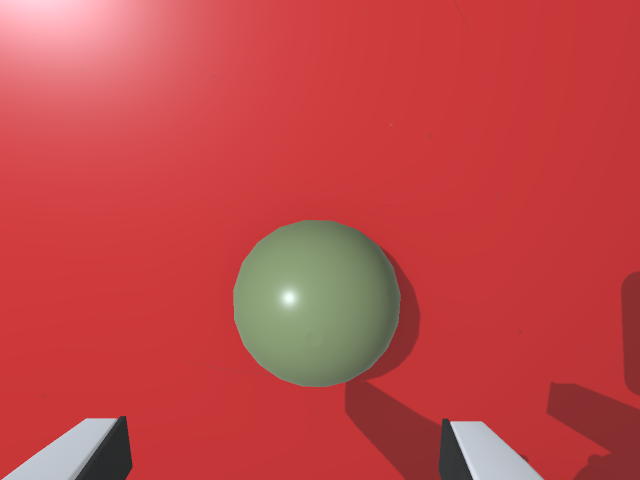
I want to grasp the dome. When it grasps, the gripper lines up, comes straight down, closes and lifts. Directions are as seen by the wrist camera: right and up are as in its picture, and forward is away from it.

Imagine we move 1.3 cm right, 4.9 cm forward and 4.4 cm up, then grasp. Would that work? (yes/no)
no
